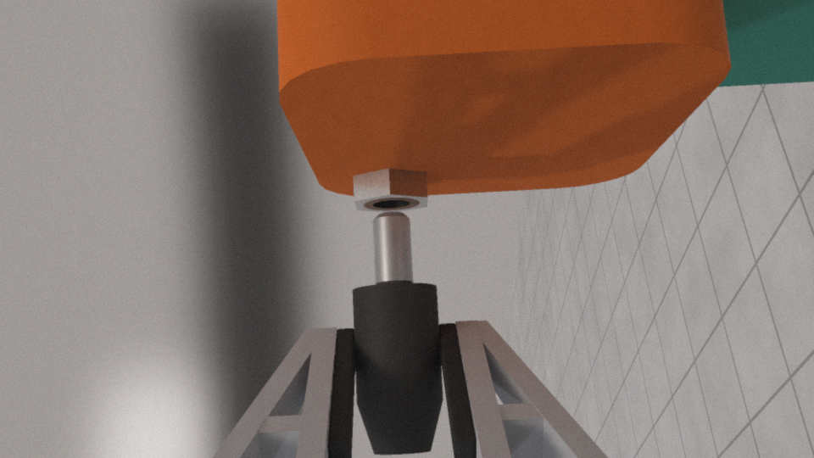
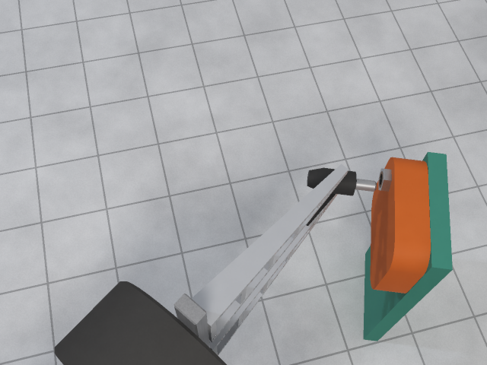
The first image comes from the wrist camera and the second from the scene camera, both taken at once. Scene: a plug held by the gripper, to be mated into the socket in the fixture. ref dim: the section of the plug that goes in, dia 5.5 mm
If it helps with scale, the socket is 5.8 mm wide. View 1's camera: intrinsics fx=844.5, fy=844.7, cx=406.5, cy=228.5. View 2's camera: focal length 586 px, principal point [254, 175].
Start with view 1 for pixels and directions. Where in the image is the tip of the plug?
[391, 214]
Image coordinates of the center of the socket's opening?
[391, 204]
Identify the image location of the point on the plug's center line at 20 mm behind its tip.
[397, 351]
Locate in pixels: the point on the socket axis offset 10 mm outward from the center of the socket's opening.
[394, 268]
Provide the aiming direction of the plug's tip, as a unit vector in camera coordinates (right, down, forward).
[-0.05, -0.98, 0.19]
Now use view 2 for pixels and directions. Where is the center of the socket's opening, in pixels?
[381, 179]
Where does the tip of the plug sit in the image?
[375, 186]
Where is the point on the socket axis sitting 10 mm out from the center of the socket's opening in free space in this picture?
[361, 176]
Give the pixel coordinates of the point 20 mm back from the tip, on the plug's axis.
[336, 181]
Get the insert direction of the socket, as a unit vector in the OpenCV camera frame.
[0.99, 0.12, -0.01]
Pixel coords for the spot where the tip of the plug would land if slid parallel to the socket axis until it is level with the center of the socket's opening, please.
[381, 187]
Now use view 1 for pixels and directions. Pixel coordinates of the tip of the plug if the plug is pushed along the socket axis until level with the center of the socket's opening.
[390, 197]
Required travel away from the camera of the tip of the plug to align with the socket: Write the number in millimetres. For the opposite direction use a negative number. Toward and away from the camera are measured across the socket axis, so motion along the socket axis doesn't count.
4.4
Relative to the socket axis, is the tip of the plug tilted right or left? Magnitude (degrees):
0°
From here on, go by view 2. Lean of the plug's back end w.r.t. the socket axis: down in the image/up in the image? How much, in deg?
0°
